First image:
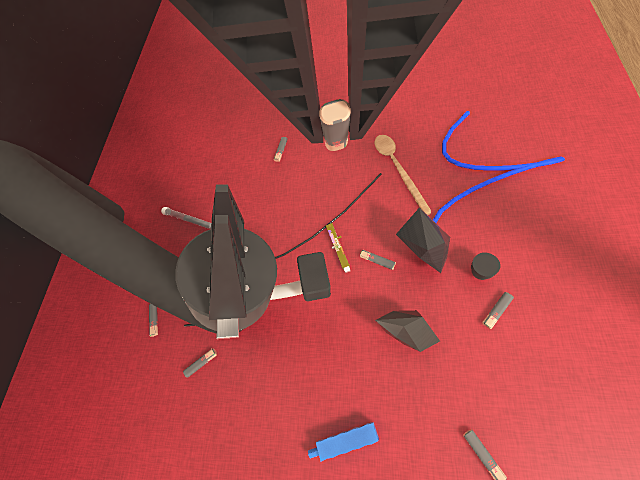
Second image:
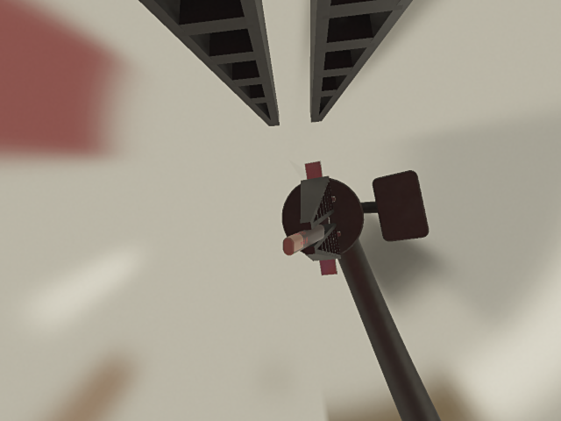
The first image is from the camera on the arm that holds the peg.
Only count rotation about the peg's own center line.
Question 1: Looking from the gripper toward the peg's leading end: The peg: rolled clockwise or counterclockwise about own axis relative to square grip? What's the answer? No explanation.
counterclockwise
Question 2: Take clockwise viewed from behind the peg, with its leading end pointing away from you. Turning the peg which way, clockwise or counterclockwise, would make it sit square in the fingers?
clockwise
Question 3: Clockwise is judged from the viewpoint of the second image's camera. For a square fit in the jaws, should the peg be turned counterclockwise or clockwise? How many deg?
counterclockwise, 11°
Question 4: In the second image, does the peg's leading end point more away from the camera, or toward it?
toward
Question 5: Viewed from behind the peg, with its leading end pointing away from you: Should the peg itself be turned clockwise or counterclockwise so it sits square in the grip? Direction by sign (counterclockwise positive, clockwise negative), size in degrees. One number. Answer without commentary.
-11
